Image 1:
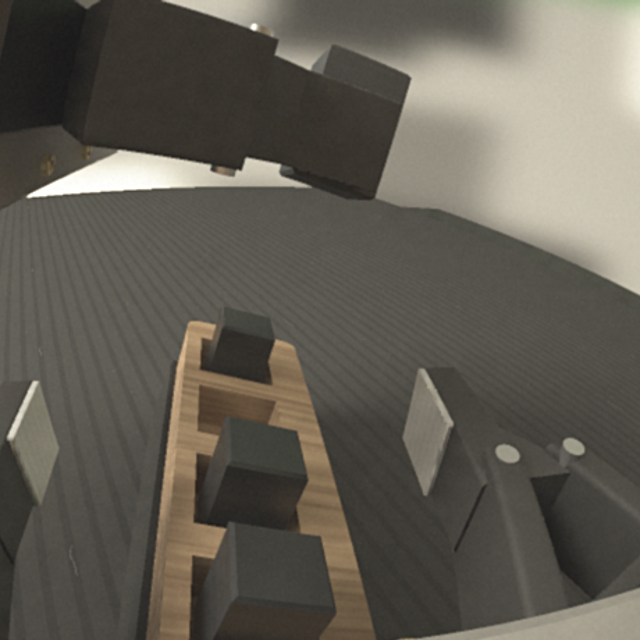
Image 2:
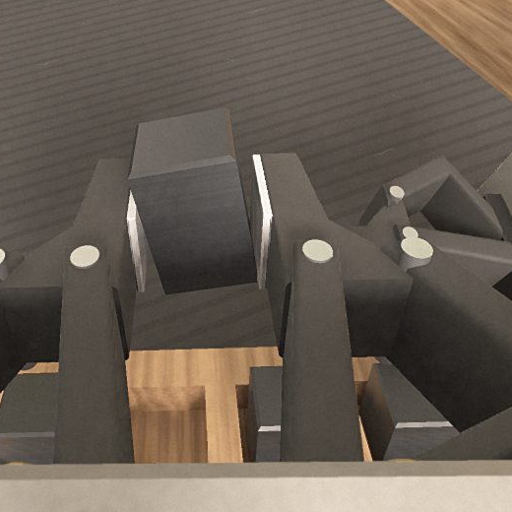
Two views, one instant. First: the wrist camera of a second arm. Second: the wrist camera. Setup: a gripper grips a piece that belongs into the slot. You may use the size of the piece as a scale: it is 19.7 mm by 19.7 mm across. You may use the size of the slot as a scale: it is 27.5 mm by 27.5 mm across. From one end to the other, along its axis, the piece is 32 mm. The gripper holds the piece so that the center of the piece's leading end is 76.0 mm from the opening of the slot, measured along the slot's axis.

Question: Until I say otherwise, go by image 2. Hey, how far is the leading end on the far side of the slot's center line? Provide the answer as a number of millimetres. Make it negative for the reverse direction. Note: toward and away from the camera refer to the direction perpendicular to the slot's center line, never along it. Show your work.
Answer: Image 2: leading end at (210, 258), slot at (162, 427)
Image 1: leading end at (323, 187), slot at (240, 415)
Let g be the gap along the axis, d the offset away from image 2's camera, and s the offset to the right in image 2
s ≈ 15.6 mm
In image 2 it looks 31.7 mm out along the axis: 0.46 g + 0.88 d - 0.08 s = 31.7
In image 1 it looks 56.7 mm out along the axis: 0.85 g + 0.14 d - 0.5 s = 56.7
Solving: g = 76.3 mm, d = -2.4 mm
Answer: -2.4

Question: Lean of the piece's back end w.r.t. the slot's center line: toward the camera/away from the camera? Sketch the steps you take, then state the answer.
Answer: Leading end at (210, 258)
30 mm back along its center line: (182, 146)
If it were straight, that would be at (208, 147)
The difference has a component of 4.7 px away from the camera
At about 2.92 px/mm, that's 4.7 / 2.92 = 1.6 mm
Its back end leans asin(1.6 / 30) = 3° that way, so its leading end points toward the camera
Answer: Away

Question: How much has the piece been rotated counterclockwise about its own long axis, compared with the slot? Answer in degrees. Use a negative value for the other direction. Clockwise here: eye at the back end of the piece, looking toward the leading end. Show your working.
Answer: Across its leading end, its midline runs from (171, 263) to (250, 252)
Matched to the slot, that would run from (171, 264) to (250, 251)
So it's rolled about 1° clockwise
Answer: -1

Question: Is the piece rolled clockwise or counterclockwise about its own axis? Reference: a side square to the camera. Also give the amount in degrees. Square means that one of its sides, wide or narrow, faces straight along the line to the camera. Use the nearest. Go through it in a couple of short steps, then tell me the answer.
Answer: Across its leading end, its midline runs from (171, 263) to (250, 252)
Square to the camera, that would run from (171, 267) to (249, 248)
So it's rolled about 8° clockwise
Answer: Clockwise, 8°
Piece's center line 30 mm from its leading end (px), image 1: (358, 74)
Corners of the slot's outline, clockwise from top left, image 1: (199, 384), (276, 401), (285, 449), (197, 431)
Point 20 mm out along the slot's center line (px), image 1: (258, 361)
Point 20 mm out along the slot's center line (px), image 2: (158, 392)
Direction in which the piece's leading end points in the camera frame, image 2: [0.21, 0.82, 0.52]
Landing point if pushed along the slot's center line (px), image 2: (213, 431)
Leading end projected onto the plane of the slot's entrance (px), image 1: (237, 443)
